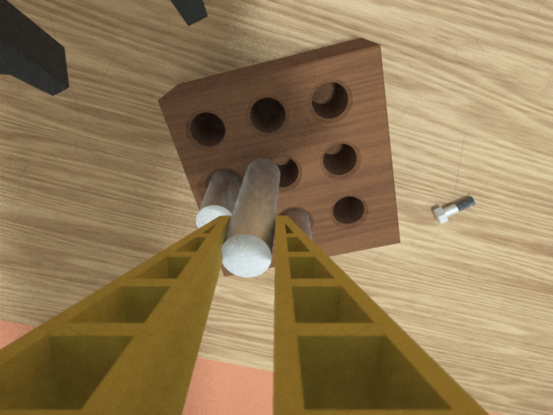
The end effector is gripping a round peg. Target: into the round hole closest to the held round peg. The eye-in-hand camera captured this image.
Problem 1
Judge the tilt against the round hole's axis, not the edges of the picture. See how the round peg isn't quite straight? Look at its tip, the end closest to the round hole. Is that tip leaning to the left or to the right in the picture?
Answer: Right
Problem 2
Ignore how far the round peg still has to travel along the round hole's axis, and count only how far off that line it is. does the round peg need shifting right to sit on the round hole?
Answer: yes
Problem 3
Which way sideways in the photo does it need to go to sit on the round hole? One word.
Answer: right
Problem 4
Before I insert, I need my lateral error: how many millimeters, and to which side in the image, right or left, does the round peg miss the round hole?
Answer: 9 mm, left
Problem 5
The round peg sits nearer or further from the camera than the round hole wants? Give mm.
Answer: Nearer, 3 mm.
